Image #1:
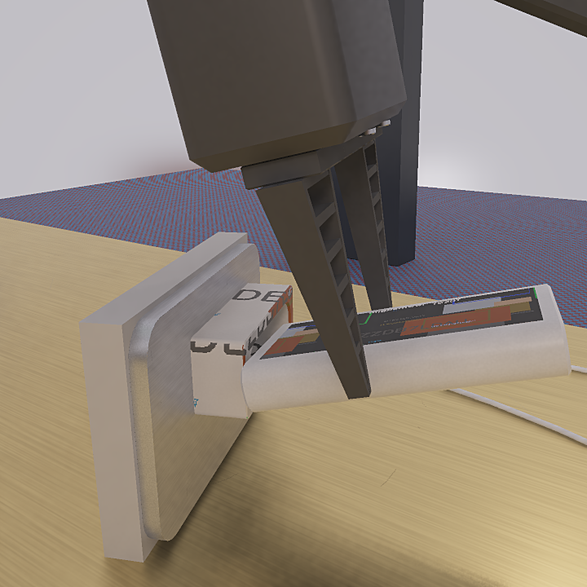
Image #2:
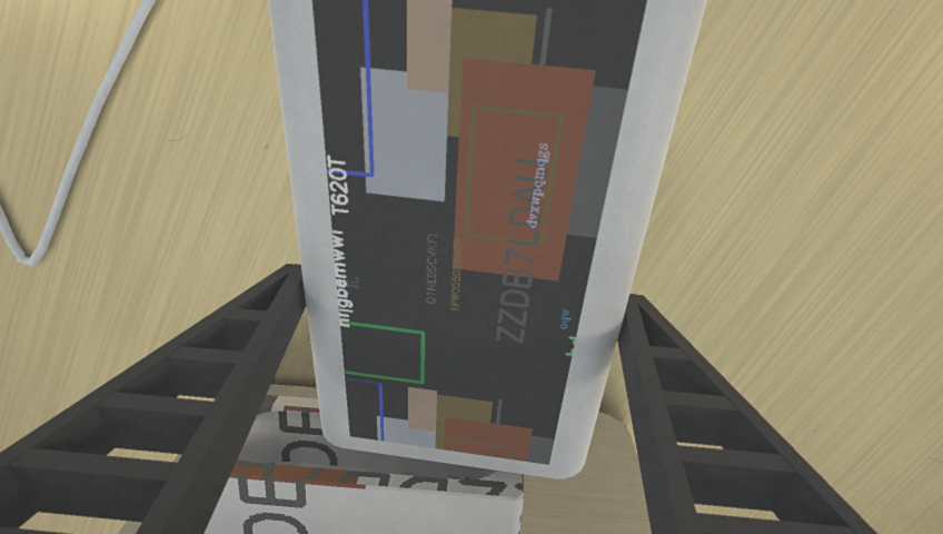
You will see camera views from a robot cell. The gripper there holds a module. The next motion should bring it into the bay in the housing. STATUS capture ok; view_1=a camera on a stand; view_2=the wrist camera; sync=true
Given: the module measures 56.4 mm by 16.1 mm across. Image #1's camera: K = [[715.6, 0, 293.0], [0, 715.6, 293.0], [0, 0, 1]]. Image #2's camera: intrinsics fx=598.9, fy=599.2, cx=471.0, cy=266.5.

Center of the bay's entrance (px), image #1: (272, 345)
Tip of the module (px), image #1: (268, 364)
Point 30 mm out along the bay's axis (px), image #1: (352, 351)
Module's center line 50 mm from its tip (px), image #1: (411, 345)
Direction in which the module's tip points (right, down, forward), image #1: [-0.94, 0.16, 0.30]
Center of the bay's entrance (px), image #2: (367, 439)
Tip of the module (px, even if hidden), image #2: (453, 435)
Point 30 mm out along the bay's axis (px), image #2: (365, 317)
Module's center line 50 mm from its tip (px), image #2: (465, 239)
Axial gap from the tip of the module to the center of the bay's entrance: 0.3 cm
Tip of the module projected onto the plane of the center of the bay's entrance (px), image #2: (452, 447)
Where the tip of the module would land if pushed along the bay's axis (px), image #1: (258, 364)
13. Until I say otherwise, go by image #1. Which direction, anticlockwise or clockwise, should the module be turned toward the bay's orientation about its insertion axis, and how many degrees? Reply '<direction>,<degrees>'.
anticlockwise,3.3
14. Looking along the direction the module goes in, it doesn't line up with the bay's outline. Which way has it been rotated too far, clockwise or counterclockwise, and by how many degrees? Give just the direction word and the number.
clockwise 3.3
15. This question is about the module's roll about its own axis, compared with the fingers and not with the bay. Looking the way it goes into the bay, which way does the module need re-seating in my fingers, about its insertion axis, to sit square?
Counterclockwise
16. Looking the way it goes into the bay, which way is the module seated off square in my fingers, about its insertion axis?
Clockwise
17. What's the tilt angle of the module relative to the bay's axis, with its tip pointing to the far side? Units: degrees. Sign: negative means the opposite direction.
5.9
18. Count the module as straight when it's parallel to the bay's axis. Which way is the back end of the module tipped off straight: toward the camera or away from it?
The back end is tipped toward the camera.
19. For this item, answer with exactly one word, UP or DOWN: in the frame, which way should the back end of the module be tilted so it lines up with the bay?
DOWN
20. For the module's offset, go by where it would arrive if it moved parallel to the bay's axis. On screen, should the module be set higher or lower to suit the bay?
higher
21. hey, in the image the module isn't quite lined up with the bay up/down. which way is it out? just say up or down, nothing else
down
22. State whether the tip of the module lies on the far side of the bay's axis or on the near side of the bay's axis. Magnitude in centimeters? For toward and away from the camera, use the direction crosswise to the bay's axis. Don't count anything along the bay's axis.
Near side, 1.7 cm
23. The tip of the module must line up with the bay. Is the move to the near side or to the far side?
Far side
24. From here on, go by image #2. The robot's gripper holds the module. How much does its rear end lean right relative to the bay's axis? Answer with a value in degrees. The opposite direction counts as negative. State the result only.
-0.8
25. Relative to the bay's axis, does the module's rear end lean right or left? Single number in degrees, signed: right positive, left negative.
-0.8
